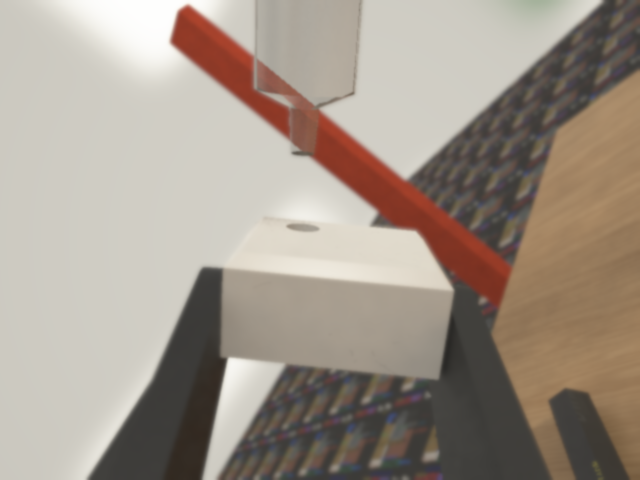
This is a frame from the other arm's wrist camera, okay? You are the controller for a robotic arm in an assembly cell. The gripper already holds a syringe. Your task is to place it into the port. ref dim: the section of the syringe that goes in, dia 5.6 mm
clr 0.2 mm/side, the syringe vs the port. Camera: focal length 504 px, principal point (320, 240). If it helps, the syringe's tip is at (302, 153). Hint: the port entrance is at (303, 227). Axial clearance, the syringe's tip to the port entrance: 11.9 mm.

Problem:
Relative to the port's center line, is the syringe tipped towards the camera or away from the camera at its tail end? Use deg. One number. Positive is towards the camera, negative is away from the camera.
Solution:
7

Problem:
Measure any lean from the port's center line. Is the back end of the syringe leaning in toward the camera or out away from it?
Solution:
toward
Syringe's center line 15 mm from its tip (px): (305, 71)
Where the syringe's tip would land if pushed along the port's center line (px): (297, 214)
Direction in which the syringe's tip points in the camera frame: [-0.06, 0.92, 0.38]
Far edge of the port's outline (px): (303, 223)
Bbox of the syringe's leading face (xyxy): [290, 151, 313, 156]

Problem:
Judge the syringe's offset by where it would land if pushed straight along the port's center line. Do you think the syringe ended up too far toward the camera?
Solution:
No
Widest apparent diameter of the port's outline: 34 px
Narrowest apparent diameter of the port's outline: 8 px

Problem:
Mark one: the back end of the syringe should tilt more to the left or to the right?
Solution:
right

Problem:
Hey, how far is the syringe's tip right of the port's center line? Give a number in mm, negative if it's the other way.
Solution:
-1.3
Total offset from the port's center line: 10.3 mm
